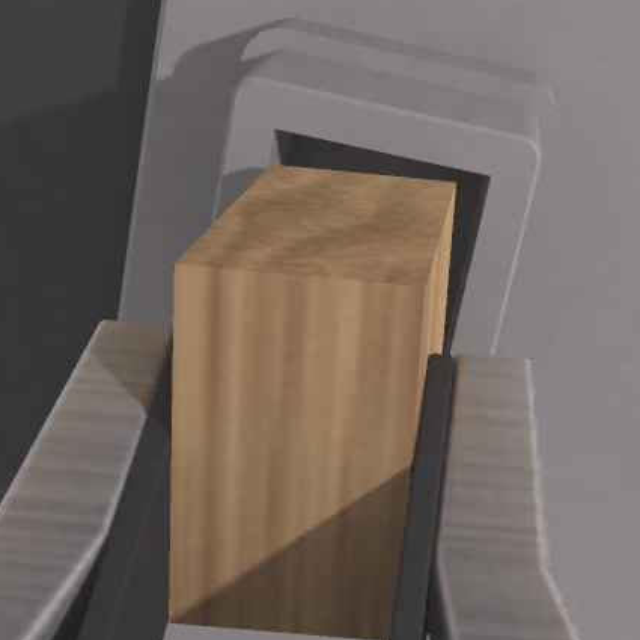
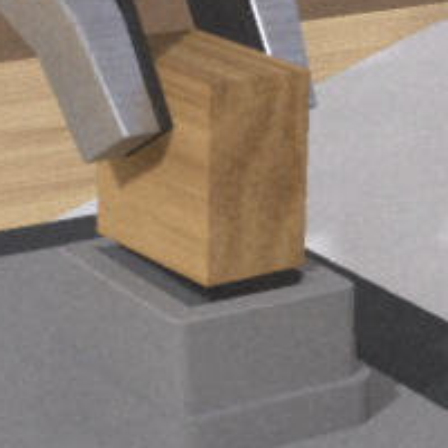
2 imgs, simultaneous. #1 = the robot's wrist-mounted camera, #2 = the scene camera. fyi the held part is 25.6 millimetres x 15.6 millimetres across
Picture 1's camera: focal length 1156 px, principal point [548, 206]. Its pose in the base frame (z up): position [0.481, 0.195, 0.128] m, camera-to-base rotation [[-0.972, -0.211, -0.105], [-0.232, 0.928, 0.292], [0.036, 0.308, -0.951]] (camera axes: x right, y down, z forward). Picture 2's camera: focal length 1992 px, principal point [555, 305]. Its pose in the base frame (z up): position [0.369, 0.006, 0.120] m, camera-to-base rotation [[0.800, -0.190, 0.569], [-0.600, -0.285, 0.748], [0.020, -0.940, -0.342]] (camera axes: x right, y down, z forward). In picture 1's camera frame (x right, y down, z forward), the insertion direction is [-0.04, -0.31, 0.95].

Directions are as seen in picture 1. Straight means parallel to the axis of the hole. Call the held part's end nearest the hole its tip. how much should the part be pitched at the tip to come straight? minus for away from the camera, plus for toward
+2°
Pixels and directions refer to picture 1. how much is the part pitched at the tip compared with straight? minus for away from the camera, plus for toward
-2°
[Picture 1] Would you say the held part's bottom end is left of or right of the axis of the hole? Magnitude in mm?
Right, 0.5 mm
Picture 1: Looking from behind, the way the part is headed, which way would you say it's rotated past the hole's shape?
Counterclockwise.
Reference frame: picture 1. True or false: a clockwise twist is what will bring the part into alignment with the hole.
True
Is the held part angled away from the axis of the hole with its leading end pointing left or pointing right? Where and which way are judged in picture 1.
Right
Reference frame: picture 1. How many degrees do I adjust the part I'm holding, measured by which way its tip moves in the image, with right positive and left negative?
-3°
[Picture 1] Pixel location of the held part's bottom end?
[355, 315]
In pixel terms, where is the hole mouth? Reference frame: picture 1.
[352, 305]
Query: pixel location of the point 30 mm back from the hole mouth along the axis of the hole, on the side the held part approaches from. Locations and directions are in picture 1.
[294, 487]
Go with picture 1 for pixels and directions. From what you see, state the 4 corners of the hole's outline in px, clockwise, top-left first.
[274, 128], [491, 176], [423, 465], [223, 426]
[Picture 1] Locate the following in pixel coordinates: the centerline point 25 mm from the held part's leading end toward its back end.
[296, 450]
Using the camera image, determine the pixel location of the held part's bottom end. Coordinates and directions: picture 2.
[199, 248]
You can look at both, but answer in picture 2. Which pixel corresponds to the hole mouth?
[203, 264]
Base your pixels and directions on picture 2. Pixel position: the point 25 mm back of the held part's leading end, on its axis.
[201, 66]
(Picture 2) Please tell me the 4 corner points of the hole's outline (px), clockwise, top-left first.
[93, 248], [215, 225], [317, 280], [189, 307]
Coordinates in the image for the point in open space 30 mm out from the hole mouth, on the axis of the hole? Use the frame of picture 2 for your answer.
[193, 45]
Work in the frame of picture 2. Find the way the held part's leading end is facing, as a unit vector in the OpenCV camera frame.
[-0.07, 0.94, 0.34]
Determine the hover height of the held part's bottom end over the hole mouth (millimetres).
2.4 mm
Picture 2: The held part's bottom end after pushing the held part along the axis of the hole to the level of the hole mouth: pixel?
[200, 264]
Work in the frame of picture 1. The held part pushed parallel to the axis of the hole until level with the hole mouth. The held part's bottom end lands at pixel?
[358, 305]
